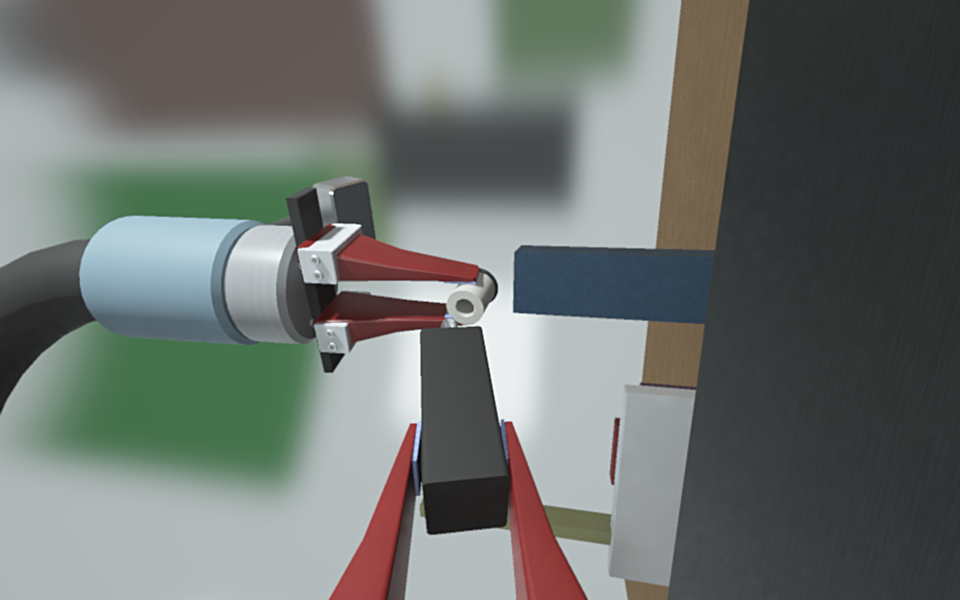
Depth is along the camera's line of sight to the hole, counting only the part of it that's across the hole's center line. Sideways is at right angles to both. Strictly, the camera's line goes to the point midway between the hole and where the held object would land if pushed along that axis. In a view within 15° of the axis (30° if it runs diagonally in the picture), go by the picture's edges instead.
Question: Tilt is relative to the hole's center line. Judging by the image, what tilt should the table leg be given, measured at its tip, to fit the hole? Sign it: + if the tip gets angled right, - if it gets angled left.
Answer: 20°
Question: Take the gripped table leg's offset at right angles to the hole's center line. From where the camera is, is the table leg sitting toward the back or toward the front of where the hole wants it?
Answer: back
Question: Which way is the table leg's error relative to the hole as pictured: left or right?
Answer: Left
